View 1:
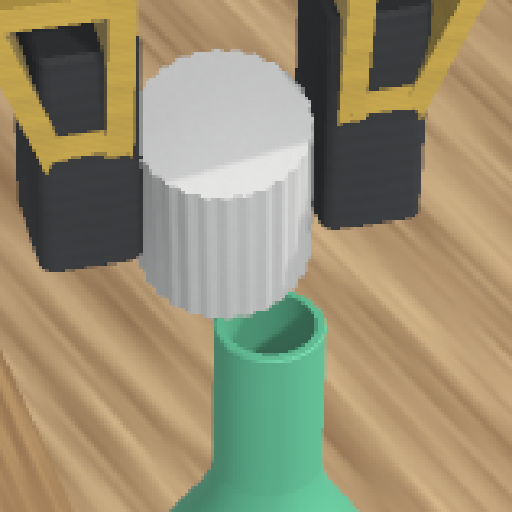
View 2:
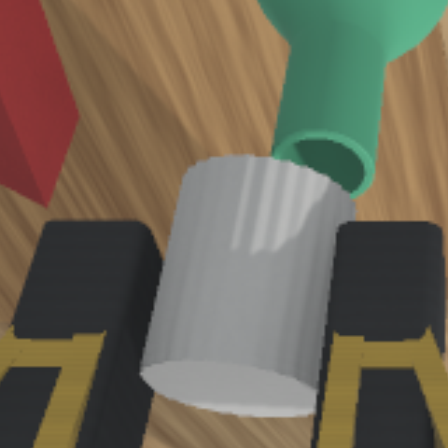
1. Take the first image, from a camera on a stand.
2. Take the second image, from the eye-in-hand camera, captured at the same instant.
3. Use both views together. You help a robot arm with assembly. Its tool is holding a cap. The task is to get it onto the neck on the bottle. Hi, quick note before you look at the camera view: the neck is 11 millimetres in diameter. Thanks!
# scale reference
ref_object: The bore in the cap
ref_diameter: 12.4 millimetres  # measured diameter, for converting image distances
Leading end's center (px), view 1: (223, 245)
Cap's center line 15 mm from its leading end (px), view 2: (244, 340)
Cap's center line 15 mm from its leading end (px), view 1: (222, 155)
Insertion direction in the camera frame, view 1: [-0.02, 0.72, 0.70]
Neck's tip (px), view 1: (270, 323)
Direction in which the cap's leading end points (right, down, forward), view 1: [0.00, 0.49, 0.87]
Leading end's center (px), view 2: (270, 198)

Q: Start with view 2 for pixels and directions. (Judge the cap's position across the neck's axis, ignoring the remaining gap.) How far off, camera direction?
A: 2.6 mm too close to the camera.

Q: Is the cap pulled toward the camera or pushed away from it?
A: pulled

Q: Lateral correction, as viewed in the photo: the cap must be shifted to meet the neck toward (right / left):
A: Right

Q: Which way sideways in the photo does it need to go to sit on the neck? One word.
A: right
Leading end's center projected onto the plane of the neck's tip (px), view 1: (223, 305)
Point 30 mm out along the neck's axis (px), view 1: (275, 76)

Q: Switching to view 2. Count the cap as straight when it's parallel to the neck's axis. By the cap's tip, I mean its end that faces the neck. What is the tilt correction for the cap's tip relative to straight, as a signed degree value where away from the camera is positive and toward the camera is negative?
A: +16°

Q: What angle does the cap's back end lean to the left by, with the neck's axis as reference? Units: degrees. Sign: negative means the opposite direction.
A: 1
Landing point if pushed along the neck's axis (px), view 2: (280, 143)
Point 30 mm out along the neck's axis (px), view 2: (287, 410)
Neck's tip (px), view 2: (322, 169)
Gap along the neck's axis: 7.6 mm
